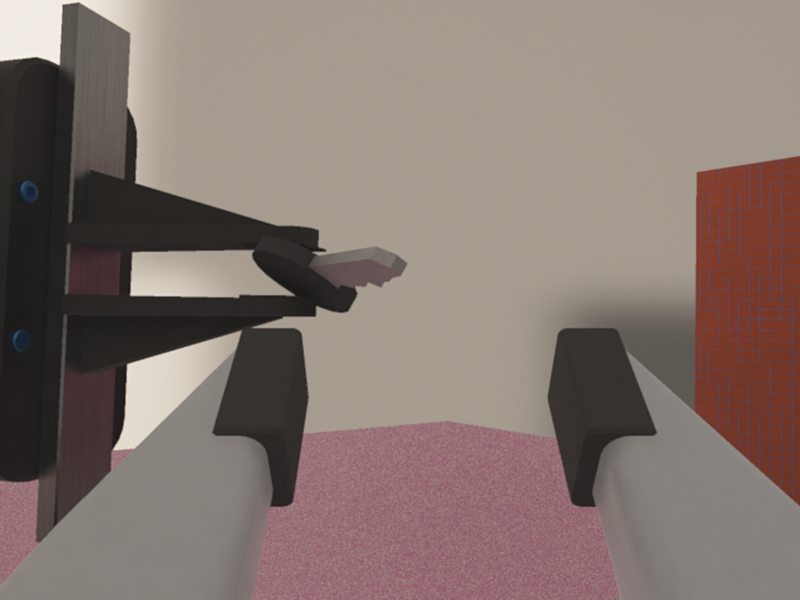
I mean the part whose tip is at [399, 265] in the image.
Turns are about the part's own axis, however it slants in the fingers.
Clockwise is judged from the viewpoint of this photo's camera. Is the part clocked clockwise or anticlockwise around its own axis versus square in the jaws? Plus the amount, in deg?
clockwise, 31 deg
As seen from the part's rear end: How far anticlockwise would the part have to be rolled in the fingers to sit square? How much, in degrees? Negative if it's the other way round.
-31
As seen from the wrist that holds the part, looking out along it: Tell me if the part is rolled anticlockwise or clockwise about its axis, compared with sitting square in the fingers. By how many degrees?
anticlockwise, 31 deg
